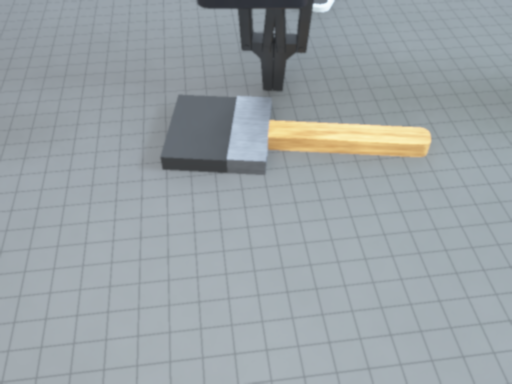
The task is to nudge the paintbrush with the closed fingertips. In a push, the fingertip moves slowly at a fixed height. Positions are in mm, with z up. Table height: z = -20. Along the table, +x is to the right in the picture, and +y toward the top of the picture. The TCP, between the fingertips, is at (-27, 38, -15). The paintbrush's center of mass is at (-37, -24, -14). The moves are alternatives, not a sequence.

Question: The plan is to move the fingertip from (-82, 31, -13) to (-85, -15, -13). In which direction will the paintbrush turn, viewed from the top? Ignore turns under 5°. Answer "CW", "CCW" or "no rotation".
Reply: CCW

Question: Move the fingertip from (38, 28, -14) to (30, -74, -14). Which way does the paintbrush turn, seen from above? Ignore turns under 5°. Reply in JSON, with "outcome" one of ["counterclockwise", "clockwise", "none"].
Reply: {"outcome": "clockwise"}

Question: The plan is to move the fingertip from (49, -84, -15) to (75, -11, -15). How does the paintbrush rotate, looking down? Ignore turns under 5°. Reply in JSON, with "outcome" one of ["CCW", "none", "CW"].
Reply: {"outcome": "CCW"}

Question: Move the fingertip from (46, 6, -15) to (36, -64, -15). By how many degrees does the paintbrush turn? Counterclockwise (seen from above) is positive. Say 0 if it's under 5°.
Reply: -26

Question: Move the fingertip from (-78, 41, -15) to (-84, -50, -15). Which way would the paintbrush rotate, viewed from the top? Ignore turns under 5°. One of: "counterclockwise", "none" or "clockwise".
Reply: counterclockwise

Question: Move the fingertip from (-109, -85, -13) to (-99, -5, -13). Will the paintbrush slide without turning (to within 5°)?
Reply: No.

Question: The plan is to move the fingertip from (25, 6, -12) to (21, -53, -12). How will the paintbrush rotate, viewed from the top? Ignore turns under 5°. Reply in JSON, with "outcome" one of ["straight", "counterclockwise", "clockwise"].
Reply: {"outcome": "clockwise"}

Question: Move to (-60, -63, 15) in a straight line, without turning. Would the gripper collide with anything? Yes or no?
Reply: Yes
